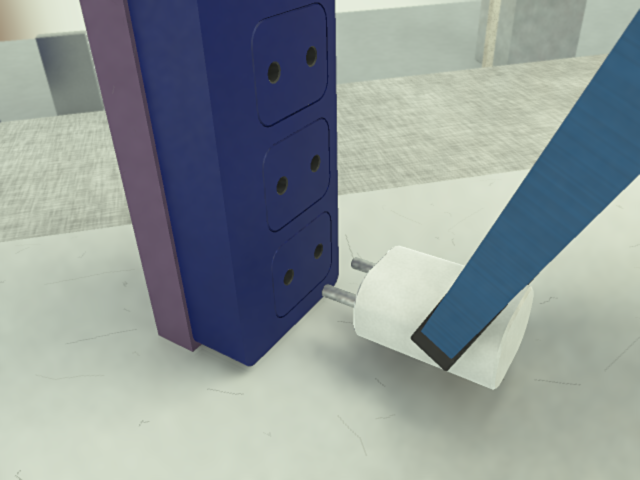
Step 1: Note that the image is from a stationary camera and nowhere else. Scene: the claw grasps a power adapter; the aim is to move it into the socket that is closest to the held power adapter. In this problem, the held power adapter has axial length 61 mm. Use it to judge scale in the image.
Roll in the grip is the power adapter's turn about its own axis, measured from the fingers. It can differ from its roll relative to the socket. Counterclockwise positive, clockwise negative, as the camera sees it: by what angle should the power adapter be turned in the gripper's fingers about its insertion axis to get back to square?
-18.7°
